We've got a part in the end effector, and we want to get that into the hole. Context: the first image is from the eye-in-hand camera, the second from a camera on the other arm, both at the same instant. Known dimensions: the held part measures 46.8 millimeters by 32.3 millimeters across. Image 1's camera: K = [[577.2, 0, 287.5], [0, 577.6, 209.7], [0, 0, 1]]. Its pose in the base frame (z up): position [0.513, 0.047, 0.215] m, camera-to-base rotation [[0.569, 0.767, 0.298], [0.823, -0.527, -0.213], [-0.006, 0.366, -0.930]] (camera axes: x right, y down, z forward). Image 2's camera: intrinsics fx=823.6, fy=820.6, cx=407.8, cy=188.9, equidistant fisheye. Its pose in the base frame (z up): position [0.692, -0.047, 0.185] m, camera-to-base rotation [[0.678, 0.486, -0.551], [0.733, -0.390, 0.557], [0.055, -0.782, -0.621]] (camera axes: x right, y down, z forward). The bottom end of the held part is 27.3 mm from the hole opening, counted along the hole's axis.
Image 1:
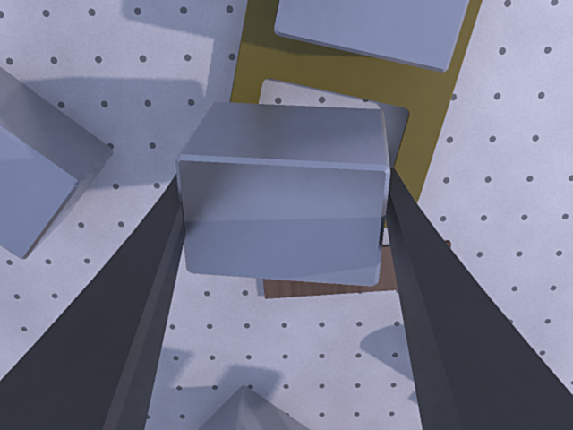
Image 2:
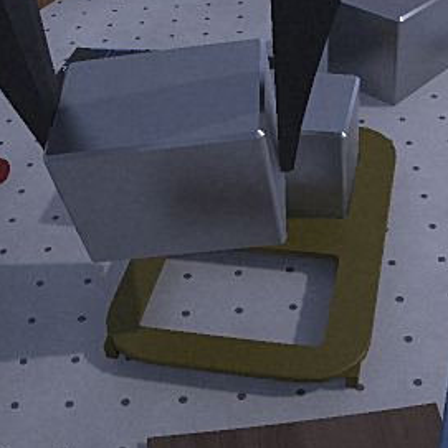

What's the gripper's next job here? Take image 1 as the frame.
Tilt the part's back end 6° right and 9° up in the image, pivoting on its leading end. Roll it 11° clockwise, as seen from its back end. Shift the part 0.0103 m right and 0.0028 m down in the image. Then push it straight in.

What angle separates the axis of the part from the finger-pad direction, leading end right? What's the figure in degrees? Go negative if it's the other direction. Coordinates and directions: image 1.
+5
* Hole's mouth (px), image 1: (326, 143)
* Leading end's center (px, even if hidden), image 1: (295, 159)
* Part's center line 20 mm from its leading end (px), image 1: (287, 193)
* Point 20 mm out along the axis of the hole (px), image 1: (329, 161)
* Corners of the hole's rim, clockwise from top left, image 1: (263, 76), (411, 109), (383, 205), (244, 176)
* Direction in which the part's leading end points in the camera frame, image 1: [0.10, -0.50, 0.86]
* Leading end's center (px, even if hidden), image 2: (190, 203)
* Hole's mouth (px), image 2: (240, 289)
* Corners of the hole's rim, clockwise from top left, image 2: (171, 238), (340, 254), (322, 347), (135, 325)
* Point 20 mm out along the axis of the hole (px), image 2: (234, 231)
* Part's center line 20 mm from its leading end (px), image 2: (171, 145)
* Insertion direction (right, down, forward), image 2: [-0.06, 0.78, 0.62]
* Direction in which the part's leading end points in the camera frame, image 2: [0.02, 0.67, 0.74]
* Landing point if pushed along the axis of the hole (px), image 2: (202, 283)
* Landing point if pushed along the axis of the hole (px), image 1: (294, 135)

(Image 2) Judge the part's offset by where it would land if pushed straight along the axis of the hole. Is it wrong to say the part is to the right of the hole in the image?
Yes

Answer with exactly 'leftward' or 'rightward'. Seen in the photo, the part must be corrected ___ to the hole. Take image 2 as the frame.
rightward
